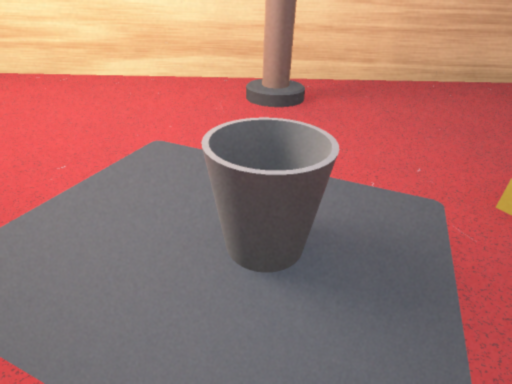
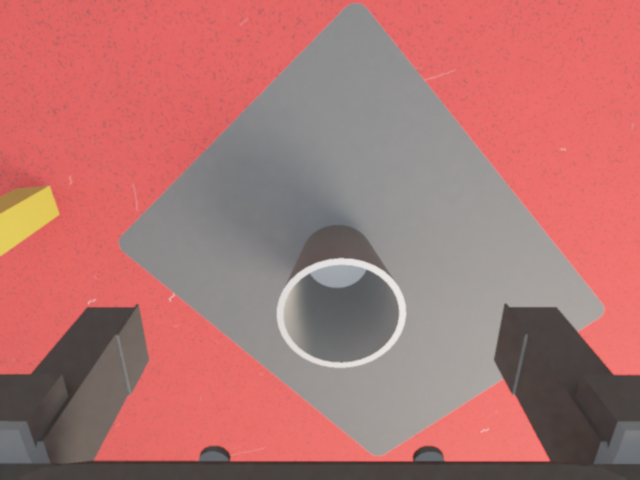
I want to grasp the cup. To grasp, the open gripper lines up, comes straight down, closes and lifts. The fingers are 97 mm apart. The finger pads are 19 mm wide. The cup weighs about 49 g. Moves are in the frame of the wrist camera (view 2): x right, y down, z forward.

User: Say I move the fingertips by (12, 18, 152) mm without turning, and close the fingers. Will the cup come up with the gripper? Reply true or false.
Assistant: true

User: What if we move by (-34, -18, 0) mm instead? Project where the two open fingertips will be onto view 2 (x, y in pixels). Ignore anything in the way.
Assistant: (19, 268) and (373, 268)

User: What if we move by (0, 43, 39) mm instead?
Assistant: (185, 430) and (456, 430)

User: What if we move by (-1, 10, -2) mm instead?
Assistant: (138, 373) and (498, 373)

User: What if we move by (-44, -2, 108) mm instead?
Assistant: (137, 286) and (329, 286)

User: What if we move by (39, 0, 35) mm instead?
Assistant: (293, 312) and (570, 312)

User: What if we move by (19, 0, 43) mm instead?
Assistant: (239, 308) and (503, 308)

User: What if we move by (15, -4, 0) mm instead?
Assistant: (199, 317) and (553, 317)
